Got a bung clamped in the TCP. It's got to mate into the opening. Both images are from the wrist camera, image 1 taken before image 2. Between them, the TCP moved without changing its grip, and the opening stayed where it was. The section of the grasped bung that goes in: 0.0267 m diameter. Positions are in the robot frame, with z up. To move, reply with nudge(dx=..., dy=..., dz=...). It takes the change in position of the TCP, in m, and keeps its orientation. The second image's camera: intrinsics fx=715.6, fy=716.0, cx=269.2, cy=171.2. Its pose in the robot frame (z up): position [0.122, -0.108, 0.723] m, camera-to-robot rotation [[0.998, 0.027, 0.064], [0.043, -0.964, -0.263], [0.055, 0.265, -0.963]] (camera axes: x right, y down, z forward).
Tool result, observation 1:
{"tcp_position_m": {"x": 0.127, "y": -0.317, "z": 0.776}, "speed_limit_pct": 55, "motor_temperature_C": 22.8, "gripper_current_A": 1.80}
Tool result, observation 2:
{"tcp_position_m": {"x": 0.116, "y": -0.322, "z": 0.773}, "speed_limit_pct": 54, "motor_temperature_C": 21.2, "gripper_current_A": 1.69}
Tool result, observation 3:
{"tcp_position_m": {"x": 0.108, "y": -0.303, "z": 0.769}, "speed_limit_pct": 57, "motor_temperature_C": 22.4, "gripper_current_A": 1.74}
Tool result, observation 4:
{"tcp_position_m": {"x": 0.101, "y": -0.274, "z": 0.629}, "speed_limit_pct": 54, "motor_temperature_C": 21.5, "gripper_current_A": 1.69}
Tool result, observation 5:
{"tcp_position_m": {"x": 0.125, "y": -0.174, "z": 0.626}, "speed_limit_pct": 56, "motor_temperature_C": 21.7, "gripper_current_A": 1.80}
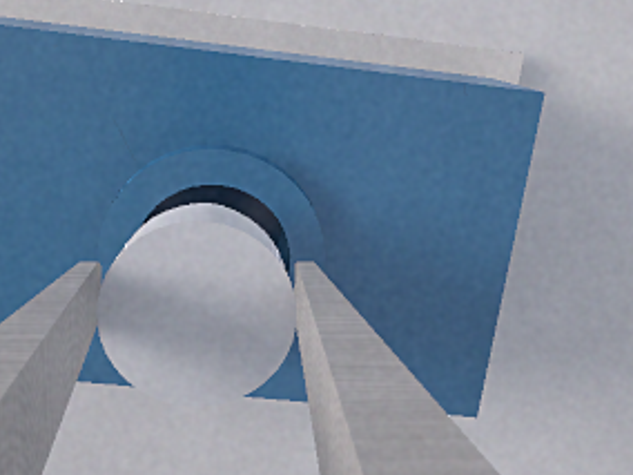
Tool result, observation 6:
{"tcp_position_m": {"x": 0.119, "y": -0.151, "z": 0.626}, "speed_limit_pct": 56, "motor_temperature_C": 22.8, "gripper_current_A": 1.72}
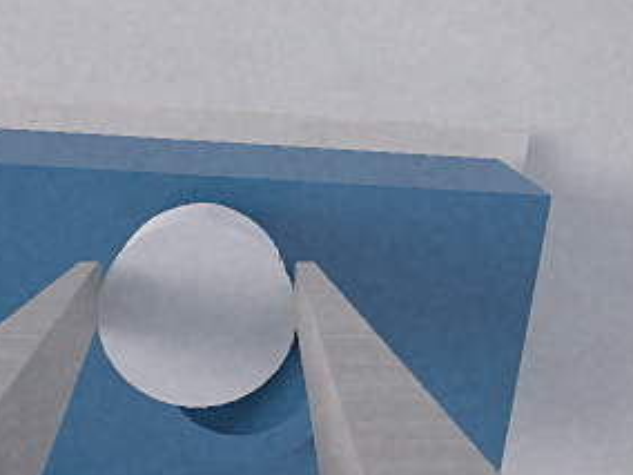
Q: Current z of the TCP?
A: 0.626 m
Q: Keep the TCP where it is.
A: nudge(dx=0.000, dy=0.000, dz=0.000)
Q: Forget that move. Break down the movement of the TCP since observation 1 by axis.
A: {"x": -0.008, "y": 0.166, "z": -0.150}
